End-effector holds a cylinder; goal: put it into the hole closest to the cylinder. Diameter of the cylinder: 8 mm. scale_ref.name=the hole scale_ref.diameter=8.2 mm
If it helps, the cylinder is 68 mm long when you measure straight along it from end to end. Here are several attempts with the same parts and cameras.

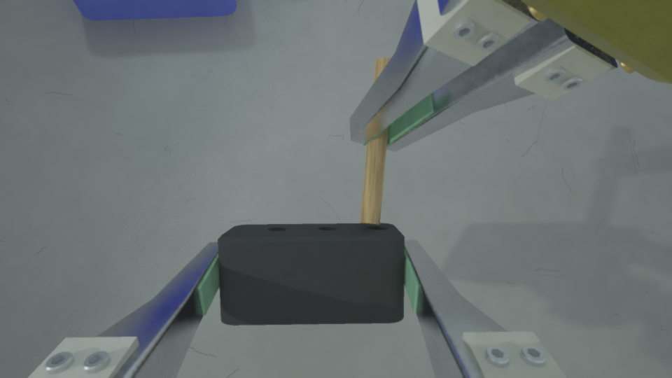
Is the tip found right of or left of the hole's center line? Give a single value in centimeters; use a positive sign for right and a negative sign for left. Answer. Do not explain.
-0.3

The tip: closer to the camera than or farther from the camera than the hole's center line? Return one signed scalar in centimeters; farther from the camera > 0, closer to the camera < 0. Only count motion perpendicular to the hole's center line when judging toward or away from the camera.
-0.2

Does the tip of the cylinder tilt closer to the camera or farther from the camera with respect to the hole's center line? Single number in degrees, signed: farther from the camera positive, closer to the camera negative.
-13
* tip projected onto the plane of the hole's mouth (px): (369, 228)

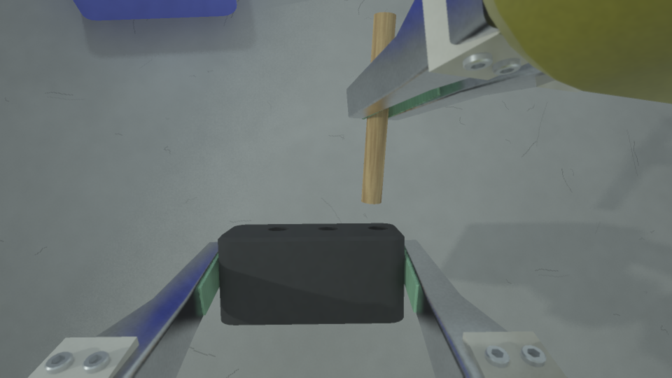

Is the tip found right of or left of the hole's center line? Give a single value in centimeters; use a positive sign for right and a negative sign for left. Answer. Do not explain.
-0.3

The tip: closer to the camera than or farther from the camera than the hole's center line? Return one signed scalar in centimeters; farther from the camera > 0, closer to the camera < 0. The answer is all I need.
-0.2

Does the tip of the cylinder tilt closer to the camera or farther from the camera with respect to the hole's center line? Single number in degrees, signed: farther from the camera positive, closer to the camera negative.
6
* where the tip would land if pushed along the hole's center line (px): (371, 228)
